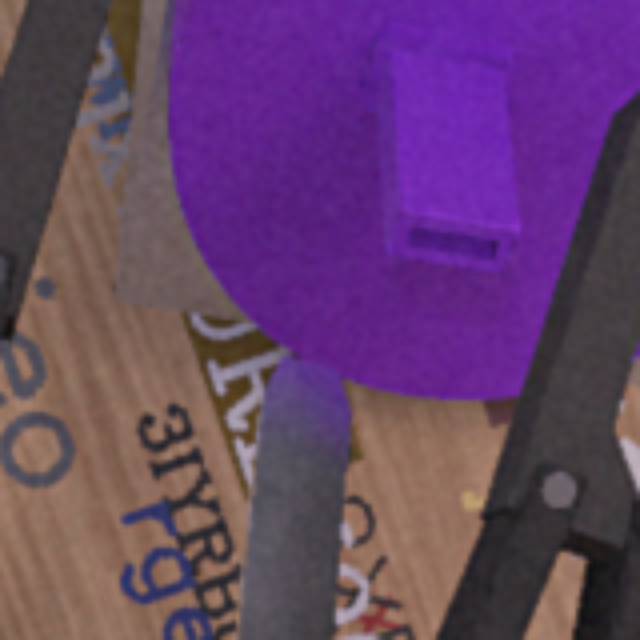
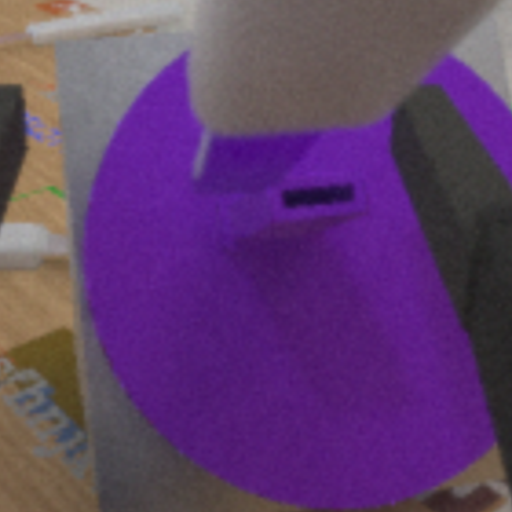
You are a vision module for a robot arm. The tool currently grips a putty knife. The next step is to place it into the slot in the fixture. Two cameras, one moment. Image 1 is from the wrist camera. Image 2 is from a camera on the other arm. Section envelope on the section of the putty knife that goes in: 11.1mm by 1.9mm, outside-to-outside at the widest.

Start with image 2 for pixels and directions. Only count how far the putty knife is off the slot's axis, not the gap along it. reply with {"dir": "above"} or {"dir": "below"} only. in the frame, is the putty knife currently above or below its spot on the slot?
{"dir": "below"}
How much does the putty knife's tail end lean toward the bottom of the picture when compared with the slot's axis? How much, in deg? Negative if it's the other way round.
-1
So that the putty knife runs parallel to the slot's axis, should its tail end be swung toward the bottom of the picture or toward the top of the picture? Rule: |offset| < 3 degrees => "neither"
neither
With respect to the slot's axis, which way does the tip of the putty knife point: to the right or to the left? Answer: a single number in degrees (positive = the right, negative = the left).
6
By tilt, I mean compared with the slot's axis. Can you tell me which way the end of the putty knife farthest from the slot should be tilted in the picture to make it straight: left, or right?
Right
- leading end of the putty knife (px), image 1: [309, 365]
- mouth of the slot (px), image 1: [452, 243]
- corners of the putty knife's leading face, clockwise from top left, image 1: [283, 354], [337, 369], [335, 375], [281, 361]
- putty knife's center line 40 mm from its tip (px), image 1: [288, 597]
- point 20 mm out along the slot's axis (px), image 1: [461, 350]
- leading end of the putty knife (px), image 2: [230, 191]
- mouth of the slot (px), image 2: [318, 196]
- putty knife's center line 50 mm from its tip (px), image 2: [283, 93]
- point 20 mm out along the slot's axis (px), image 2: [357, 176]
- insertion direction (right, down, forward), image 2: [-0.14, 0.22, 0.96]
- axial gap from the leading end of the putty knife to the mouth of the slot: 26.0 mm
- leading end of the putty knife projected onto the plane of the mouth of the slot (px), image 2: [199, 214]
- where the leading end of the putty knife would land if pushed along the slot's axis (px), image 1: [305, 224]
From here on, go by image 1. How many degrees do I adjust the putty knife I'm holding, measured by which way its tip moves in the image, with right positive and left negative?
-5°
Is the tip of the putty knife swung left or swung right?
It's swung right.
